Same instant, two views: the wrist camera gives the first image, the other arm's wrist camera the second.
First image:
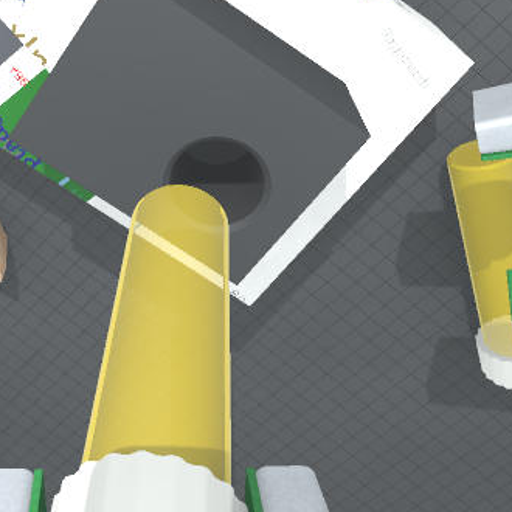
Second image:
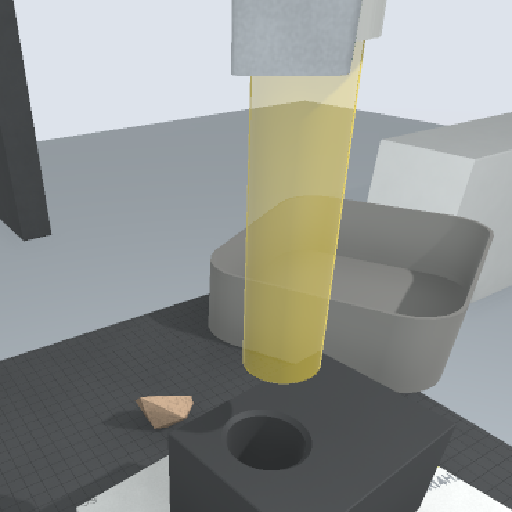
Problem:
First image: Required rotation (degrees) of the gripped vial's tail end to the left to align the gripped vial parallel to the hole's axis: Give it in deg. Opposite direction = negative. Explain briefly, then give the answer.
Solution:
Tip at (179, 225)
50 mm back along its center line: (165, 375)
If it were straight, that would be at (166, 364)
The difference has a component of 1.4 px to the left
At about 5.73 px/mm, that's 1.4 / 5.73 = 0.2 mm
Its tail end leans asin(0.2 / 50) = 0° that way
Answer: 0

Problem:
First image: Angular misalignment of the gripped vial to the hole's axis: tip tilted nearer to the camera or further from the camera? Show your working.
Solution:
If it were straight, the gripped vial would be seen about 29° from end-on
It's seen about 32° from end-on
Its tail end leans 32 - 29 = 3° further from the camera, so its tip points nearer to the camera
Answer: nearer

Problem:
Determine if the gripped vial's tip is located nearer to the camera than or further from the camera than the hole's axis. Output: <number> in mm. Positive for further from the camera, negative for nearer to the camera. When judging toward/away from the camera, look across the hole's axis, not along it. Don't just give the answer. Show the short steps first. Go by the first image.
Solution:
The first image: tip at (179, 225), hole at (216, 186)
The second image: tip at (280, 363), hole at (266, 438)
Let g be the gap along the axis, d the offset away from the first image's camera, and s the offset to the right in the first image
s ≈ -8.6 mm
In the first image it looks 9.1 mm out along the axis: 0.44 g + 0.9 d + 0.04 s = 9.1
In the second image it looks 22.6 mm out along the axis: 0.74 g + 0.06 d - 0.67 s = 22.6
Solving: g = 22.8 mm, d = -0.7 mm
Answer: -0.7

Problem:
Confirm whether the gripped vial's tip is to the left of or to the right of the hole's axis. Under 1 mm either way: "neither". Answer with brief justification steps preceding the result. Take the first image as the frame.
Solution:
Tip at (179, 225), hole at (216, 186)
Gap along the axis ≈ 22.8 mm
Pushed straight in, it lands at (183, 182)
Its miss has a component of 33.2 px to the left
Scale that way ≈ 3.86 px/mm
Offset = 33.2 / 3.86 = 8.6 mm
Answer: left
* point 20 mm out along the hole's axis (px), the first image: (216, 223)
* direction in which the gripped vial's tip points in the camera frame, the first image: [0.13, -0.43, 0.89]
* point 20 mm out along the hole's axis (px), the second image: (273, 387)
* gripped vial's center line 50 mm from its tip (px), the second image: (294, 190)
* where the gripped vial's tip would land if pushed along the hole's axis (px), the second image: (272, 421)

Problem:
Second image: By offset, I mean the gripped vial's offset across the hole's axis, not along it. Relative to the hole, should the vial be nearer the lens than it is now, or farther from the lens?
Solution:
Nearer
